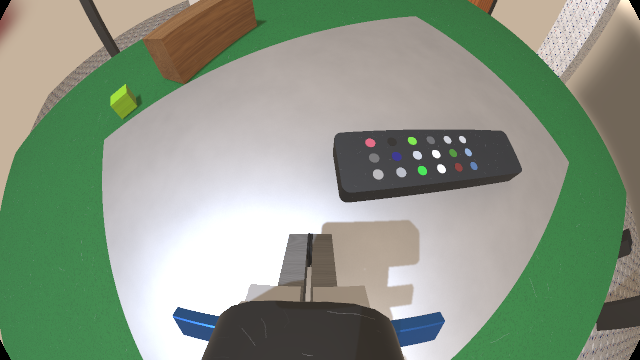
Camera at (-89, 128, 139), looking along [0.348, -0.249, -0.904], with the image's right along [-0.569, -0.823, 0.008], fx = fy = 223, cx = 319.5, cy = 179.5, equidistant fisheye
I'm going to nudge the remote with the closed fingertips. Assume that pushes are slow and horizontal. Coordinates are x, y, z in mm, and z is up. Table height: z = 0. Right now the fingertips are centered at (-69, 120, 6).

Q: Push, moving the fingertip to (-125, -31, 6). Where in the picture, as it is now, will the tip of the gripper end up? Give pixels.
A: (496, 182)

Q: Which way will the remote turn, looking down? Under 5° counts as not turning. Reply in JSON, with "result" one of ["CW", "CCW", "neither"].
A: {"result": "neither"}

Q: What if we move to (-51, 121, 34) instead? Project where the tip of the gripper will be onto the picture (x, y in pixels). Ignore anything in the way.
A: (287, 205)

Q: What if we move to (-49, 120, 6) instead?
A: (293, 217)

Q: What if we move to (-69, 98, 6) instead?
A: (340, 222)

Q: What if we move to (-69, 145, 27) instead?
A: (267, 263)

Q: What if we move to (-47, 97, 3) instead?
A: (321, 197)
